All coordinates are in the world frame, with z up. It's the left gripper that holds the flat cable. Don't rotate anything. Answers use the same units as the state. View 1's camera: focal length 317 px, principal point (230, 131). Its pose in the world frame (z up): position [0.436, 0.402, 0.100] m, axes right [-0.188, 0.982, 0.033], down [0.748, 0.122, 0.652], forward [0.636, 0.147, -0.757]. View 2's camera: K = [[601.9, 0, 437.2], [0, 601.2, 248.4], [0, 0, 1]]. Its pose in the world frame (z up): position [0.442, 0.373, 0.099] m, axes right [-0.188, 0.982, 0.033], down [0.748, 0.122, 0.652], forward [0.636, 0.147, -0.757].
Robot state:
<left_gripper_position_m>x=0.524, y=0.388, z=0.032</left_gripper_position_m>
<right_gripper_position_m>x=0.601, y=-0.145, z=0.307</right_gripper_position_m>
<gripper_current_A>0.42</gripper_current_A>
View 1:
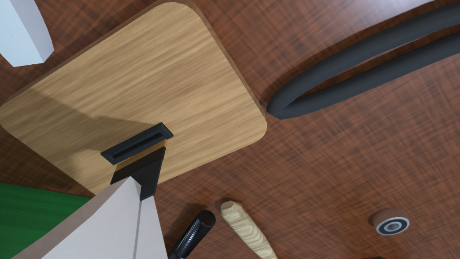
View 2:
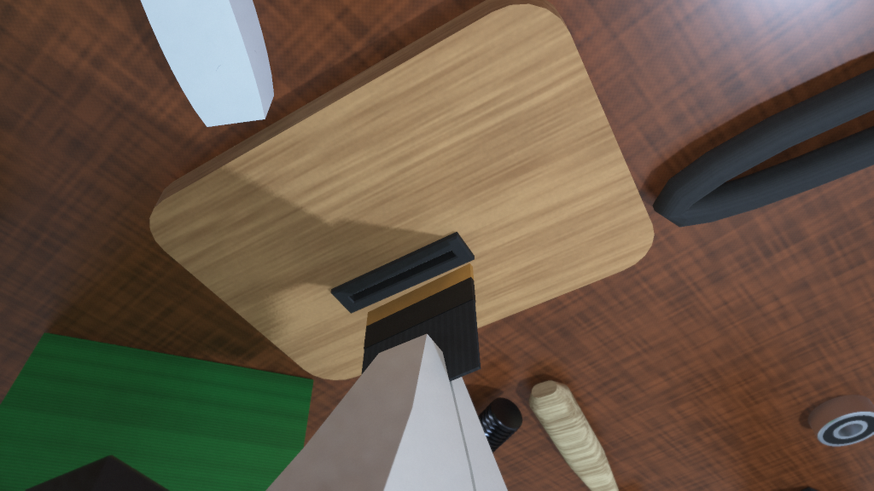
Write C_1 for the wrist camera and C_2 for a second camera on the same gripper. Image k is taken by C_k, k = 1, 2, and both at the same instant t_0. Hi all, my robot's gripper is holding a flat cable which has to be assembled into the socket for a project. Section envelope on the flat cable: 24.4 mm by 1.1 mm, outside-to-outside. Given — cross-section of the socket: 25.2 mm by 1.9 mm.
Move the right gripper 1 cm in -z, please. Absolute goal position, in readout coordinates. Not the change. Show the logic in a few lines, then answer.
Now at x=0.601, y=-0.145, z=0.307
Move by x=0.000, y=0.000, z=-0.010
x: 0.601 + 0.000 = 0.601
y: -0.145 + 0.000 = -0.145
z: 0.307 - 0.010 = 0.297
Final answer: x=0.601, y=-0.145, z=0.297

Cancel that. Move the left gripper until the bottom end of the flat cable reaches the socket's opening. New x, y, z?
x=0.527, y=0.385, z=0.026
